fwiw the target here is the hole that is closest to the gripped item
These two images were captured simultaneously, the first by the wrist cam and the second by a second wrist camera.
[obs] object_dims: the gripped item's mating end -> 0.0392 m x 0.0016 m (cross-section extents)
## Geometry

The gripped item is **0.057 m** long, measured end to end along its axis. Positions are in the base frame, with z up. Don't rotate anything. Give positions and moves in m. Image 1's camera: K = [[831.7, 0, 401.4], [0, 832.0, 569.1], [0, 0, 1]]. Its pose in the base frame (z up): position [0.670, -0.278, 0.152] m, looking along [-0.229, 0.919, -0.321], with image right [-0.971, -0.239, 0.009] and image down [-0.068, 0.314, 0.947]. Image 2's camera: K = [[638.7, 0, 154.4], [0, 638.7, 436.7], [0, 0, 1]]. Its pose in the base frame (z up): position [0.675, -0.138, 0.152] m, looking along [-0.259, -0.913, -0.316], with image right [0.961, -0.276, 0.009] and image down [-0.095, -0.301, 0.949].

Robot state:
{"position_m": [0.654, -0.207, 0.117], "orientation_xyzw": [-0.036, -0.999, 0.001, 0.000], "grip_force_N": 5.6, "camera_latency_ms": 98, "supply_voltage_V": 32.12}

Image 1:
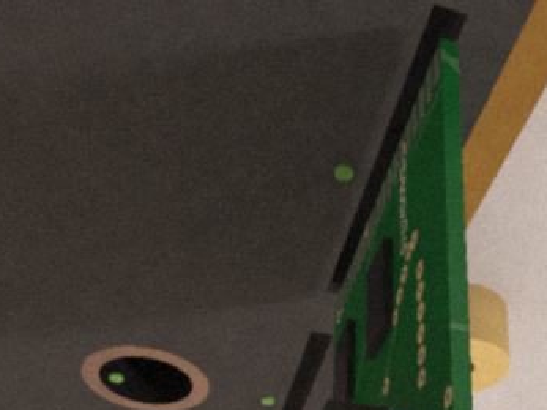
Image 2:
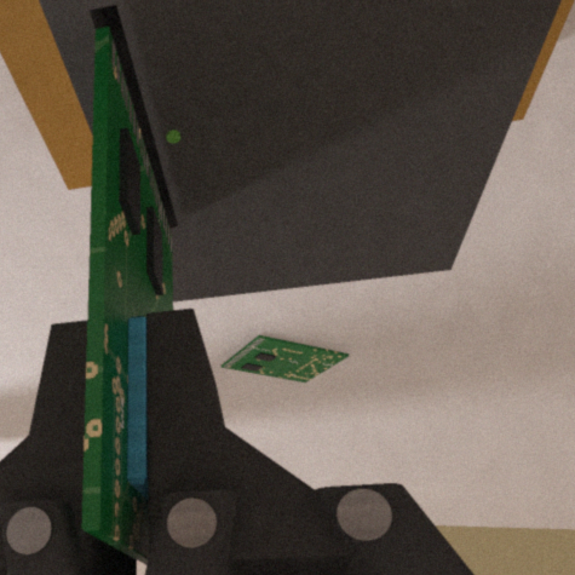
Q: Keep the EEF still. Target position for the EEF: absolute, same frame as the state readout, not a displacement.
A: [0.654, -0.207, 0.117]
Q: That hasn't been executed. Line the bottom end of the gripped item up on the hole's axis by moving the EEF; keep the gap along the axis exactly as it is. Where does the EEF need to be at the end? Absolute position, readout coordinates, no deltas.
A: [0.654, -0.207, 0.117]
